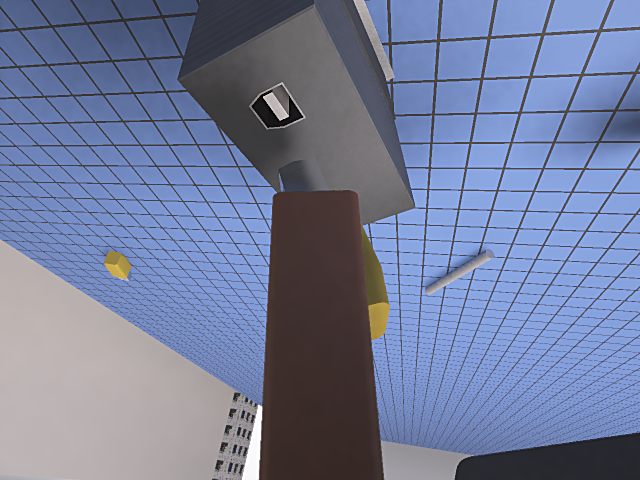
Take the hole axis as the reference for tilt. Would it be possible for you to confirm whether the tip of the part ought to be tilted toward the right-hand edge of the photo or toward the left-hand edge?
It ought to be tilted toward the right-hand edge.
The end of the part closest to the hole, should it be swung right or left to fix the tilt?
It should be swung right.
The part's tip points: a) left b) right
a
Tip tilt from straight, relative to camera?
6° away from the camera.
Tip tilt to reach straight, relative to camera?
6° toward the camera.
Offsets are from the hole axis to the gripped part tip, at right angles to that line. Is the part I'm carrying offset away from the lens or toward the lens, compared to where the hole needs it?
It's offset away from the lens.
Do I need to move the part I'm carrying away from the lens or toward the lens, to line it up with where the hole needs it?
I need to move it toward the lens.
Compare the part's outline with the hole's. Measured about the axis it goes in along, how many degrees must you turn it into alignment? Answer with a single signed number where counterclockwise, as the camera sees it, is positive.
+26 degrees
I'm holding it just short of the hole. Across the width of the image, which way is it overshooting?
To the right.
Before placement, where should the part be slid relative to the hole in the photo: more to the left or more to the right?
It should be slid more to the left.
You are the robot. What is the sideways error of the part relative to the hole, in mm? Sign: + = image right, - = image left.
+4 mm
